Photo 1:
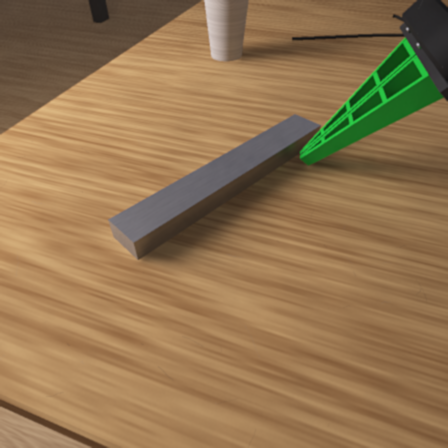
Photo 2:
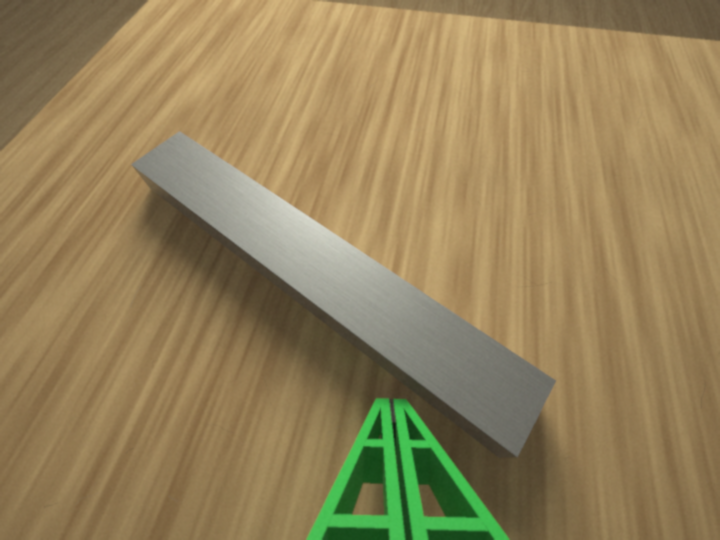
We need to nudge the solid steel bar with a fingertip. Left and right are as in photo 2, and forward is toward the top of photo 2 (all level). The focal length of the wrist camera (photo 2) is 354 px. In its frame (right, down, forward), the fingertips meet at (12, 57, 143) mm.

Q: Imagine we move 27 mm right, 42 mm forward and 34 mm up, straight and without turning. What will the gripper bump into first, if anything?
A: The solid steel bar

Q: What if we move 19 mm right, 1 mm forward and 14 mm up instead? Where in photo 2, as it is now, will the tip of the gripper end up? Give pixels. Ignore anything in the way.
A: (445, 404)
